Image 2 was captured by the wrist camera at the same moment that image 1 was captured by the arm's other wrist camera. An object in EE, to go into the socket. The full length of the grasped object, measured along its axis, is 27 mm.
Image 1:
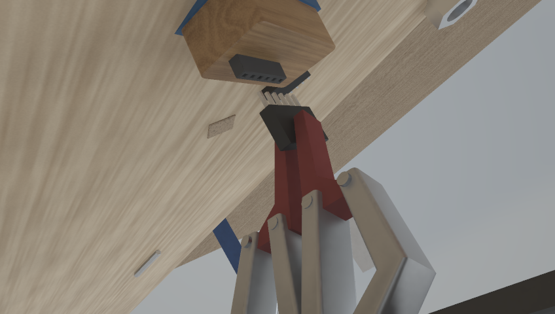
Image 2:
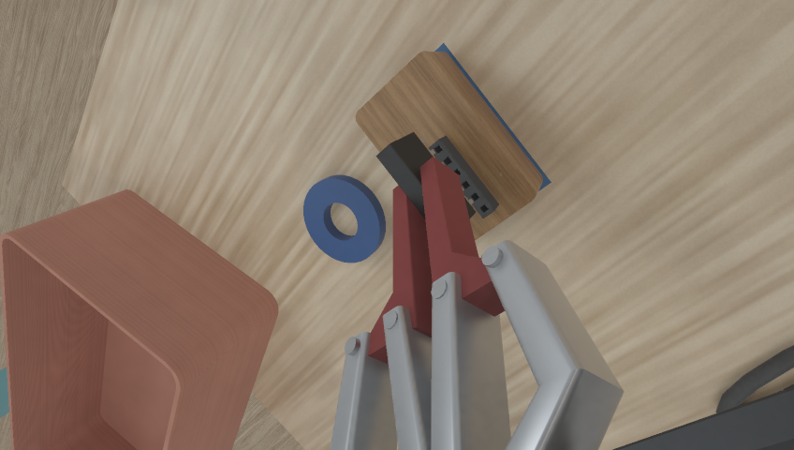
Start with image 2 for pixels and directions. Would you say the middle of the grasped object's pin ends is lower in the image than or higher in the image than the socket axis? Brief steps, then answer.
Leading end at (446, 170), socket at (461, 179)
Gap along the axis ≈ 7.1 mm
Pushed straight in, it lands at (452, 166)
Its miss has a component of 11.8 px toward the top of the picture
Scale that way ≈ 2.91 px/mm
Offset = 11.8 / 2.91 = 4.1 mm
So: Higher
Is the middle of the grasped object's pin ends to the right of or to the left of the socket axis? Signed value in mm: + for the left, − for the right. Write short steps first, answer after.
Leading end at (446, 170), socket at (461, 179)
Gap along the axis ≈ 7.1 mm
Pushed straight in, it lands at (452, 166)
Its miss has a component of 9.0 px to the left
Scale that way ≈ 2.89 px/mm
Offset = 9.0 / 2.89 = 3.1 mm
So: +3.1
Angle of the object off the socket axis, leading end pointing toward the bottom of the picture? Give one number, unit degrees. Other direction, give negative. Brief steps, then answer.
Leading end at (446, 170)
20 mm back along its center line: (424, 187)
If it were straight, that would be at (428, 184)
The difference has a component of 3.7 px toward the bottom of the picture
At about 3.32 px/mm, that's 3.7 / 3.32 = 1.1 mm
Its tail end leans asin(1.1 / 20) = 3° that way, so its leading end points toward the top of the picture
So: -3
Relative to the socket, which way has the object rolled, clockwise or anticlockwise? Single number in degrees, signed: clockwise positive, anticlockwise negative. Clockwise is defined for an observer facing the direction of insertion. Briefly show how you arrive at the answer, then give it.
Across its leading end, its midline runs from (421, 138) to (472, 203)
Matched to the socket, that would run from (421, 138) to (472, 203)
So it's rolled about 0°
So: 0
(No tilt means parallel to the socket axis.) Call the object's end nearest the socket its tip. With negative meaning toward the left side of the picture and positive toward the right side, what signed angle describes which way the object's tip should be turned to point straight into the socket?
-3°
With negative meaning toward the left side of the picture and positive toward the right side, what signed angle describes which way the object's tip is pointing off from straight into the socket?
+3°
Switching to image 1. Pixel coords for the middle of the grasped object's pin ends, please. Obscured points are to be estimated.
(276, 93)
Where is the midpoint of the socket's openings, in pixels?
(263, 78)
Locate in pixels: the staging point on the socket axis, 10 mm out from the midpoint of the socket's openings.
(273, 98)
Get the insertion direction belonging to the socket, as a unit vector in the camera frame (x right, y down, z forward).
[-0.41, -0.89, 0.19]
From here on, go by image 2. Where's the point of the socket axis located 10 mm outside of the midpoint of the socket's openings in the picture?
(453, 185)
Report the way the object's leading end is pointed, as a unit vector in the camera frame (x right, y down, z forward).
[0.40, -0.33, 0.85]
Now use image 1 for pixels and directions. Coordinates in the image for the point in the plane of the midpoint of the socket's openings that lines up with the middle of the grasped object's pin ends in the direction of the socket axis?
(270, 79)
